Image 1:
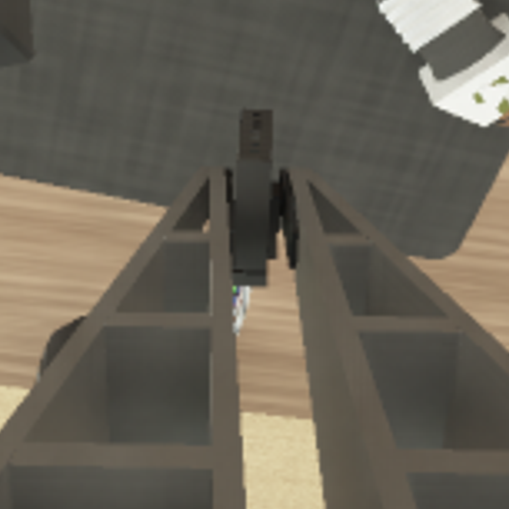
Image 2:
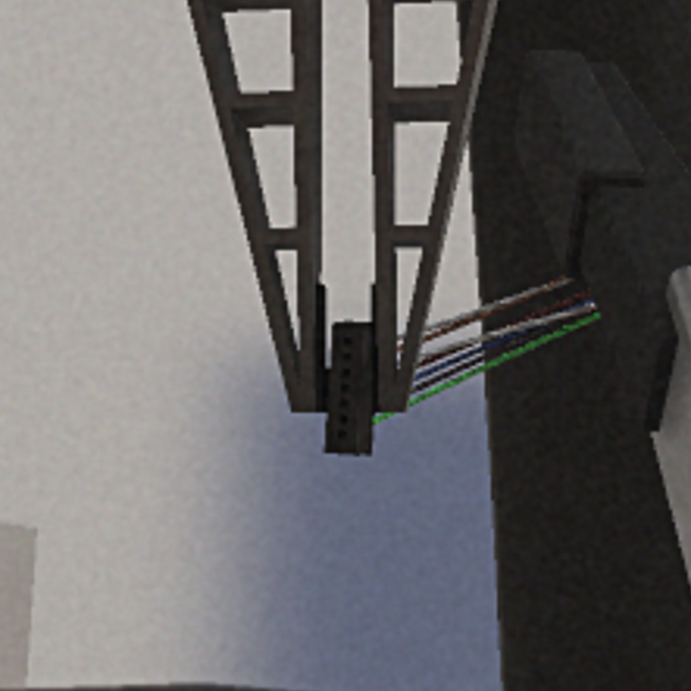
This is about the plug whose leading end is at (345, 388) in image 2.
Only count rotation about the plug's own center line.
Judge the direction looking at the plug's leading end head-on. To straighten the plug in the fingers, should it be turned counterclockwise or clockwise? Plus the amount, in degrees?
Counterclockwise, 4 deg
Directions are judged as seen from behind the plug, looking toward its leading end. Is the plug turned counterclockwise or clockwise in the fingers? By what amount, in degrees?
Counterclockwise, 4 deg
